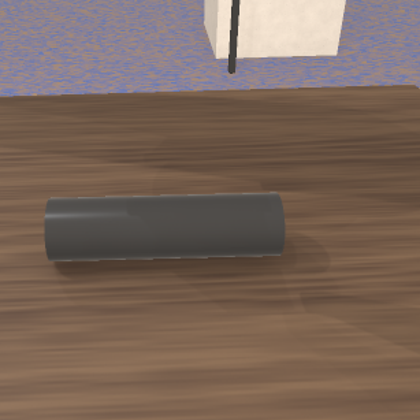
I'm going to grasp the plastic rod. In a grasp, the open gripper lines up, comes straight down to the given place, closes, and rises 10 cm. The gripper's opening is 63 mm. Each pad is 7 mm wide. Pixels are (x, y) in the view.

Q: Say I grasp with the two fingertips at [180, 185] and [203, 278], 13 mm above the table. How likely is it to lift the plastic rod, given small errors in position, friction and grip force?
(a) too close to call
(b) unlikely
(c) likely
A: c
